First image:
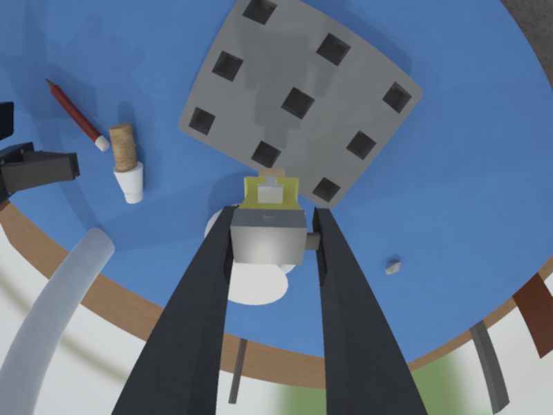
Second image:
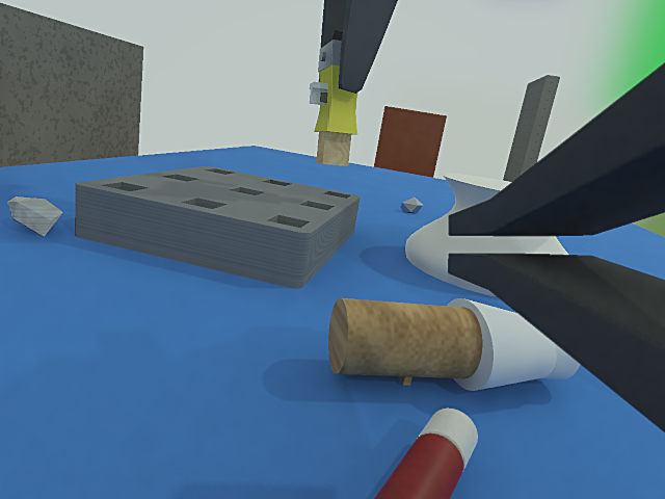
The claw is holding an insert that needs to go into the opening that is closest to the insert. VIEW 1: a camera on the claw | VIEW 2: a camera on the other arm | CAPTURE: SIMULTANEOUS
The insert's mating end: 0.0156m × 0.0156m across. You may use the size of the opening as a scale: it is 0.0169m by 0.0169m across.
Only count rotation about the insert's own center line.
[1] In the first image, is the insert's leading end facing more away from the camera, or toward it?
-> away
